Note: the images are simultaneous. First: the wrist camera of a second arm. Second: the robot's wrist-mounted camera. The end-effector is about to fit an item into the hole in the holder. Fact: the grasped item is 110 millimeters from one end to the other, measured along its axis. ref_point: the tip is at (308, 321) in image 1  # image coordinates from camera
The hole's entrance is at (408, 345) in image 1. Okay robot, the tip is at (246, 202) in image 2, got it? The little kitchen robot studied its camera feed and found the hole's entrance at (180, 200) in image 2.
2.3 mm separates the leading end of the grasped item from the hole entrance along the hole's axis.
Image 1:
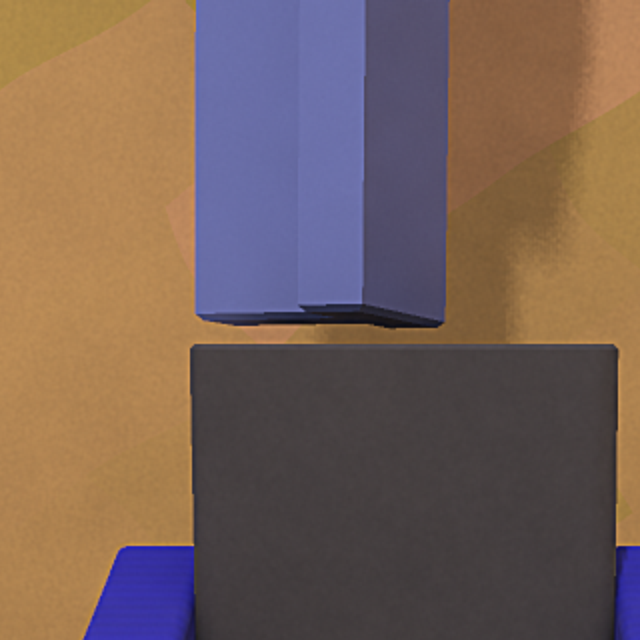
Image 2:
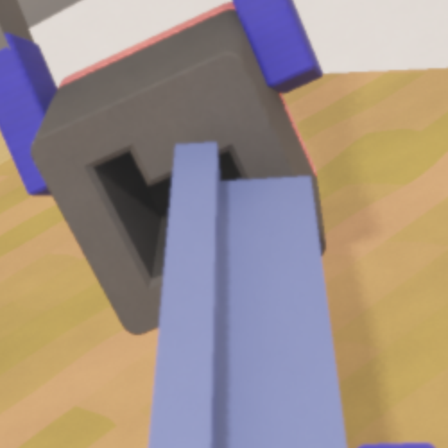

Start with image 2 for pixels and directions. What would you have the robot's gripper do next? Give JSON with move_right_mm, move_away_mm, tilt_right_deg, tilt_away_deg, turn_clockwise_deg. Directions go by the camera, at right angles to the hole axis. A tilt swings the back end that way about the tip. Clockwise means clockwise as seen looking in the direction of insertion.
{"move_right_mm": -10.4, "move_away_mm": 1.4, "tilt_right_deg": -1, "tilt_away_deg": -3, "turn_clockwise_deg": -21}
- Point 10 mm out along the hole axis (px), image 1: (407, 238)
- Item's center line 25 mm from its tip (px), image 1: (310, 58)
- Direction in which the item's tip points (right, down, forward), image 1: [-0.01, 1.00, 0.07]
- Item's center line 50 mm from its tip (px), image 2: (250, 346)
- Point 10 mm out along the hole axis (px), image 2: (177, 221)
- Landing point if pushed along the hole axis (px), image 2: (246, 197)
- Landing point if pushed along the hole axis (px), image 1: (308, 345)
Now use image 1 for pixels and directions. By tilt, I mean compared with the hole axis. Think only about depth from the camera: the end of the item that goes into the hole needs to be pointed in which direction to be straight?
Away from the camera
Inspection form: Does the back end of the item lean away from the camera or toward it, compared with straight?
The back end leans 3° away from the camera.
